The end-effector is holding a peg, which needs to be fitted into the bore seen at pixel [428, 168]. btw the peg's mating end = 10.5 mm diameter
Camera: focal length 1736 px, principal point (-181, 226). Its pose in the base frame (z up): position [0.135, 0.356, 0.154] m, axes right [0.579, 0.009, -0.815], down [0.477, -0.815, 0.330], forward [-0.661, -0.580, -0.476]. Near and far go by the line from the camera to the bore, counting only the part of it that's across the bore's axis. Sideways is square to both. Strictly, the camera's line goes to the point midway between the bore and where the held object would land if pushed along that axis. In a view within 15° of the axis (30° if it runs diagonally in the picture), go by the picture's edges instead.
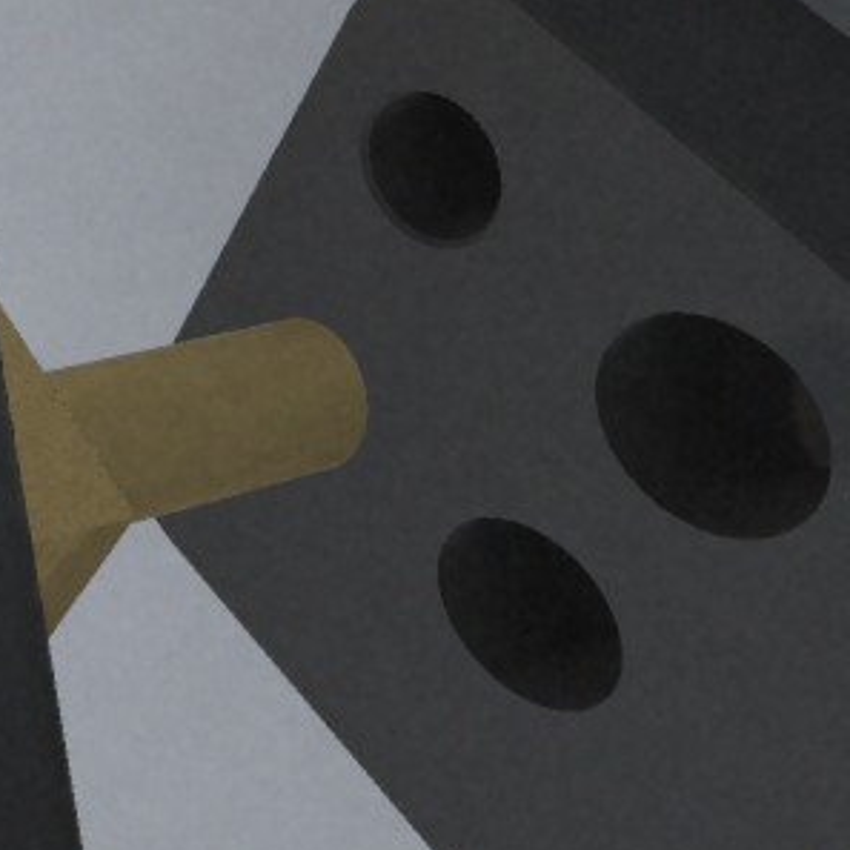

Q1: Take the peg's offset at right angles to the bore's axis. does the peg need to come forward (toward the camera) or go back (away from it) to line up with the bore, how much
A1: back, 9.6 mm
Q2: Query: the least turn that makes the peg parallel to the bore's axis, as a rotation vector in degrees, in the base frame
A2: [10, 6, 0]
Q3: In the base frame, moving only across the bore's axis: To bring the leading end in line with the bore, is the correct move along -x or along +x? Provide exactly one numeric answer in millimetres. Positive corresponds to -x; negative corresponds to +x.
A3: 14.6
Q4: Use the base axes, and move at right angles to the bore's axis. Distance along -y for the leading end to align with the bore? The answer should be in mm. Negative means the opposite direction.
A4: 0.9
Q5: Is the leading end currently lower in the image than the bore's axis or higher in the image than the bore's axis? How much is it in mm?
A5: 11.0 mm lower
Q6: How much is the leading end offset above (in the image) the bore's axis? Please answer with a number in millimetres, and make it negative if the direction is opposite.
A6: -11.0
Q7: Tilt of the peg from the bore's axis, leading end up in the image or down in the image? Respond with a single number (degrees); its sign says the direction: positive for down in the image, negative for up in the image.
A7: 11
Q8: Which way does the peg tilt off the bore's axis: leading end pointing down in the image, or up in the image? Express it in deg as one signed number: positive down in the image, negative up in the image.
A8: 11
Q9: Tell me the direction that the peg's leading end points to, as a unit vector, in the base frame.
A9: [0.11, -0.17, -0.98]
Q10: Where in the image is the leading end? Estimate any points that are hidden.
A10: (321, 390)
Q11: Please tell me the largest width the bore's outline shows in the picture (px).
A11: 159
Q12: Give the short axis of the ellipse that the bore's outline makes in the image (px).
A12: 120
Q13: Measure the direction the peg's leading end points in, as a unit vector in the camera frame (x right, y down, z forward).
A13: [0.86, -0.13, 0.50]
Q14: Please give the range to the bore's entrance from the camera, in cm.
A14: 15.3 cm
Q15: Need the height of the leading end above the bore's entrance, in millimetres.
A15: 29.9
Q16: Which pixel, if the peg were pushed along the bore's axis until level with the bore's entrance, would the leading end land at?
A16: (583, 245)
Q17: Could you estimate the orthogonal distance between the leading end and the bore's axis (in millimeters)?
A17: 14.6
